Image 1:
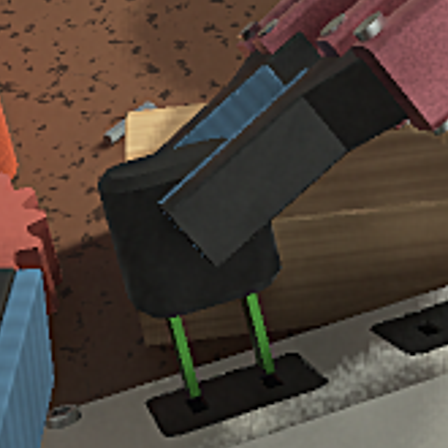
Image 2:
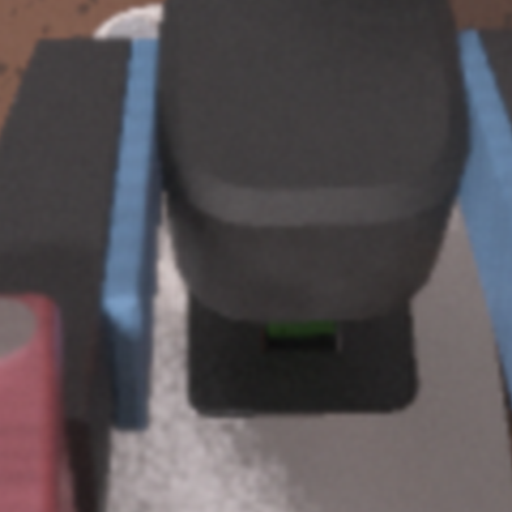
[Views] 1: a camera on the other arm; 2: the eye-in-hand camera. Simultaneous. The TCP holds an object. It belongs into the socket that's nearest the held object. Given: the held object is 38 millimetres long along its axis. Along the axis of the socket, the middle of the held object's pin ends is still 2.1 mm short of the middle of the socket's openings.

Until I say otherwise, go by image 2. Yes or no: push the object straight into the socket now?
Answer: Yes. It's lined up and straight, so guide it straight in.
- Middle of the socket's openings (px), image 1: [234, 392]
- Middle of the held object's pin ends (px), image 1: [230, 381]
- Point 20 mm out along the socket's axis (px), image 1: [203, 277]
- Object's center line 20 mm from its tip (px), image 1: [199, 265]
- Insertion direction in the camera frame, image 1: [0.24, 0.95, 0.21]
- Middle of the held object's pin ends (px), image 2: [297, 265]
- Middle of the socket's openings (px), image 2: [297, 275]
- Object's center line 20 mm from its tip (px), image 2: [303, 173]
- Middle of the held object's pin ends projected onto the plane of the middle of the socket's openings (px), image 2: [296, 273]
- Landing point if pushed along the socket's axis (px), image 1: [233, 392]
